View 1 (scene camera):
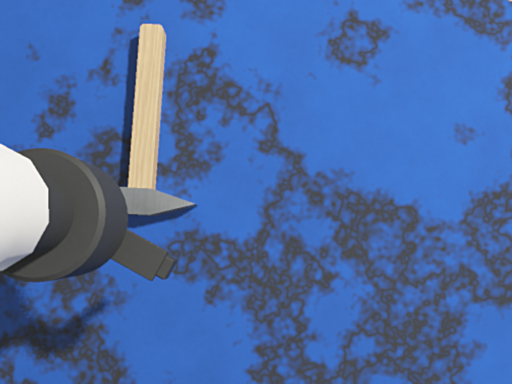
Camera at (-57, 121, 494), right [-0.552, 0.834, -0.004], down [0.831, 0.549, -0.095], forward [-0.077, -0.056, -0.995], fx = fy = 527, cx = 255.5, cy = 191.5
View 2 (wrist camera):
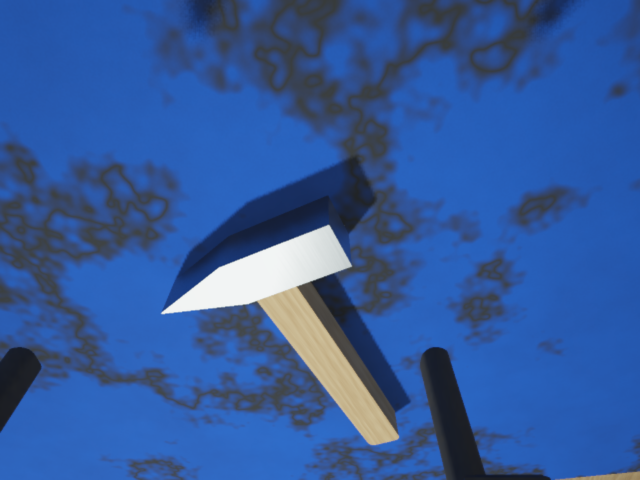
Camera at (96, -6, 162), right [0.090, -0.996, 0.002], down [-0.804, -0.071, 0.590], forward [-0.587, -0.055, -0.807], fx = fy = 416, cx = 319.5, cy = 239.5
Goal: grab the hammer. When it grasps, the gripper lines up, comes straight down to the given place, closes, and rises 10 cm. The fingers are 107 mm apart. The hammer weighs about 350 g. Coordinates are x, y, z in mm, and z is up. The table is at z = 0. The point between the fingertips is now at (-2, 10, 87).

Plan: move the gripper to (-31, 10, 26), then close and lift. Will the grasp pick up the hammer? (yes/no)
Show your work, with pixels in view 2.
Open fingertips: (135, 287) and (379, 287)
Their height above the table: 26 mm
Way in: clear.
Between the pads: nothing. They close 2 mm short of it.
Answer: no

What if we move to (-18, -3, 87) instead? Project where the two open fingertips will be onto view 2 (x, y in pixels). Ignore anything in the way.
(100, 393) and (450, 393)

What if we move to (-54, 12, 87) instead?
(79, 450) and (381, 450)

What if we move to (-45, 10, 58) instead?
(111, 367) and (380, 367)

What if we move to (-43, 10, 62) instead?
(106, 372) and (383, 372)
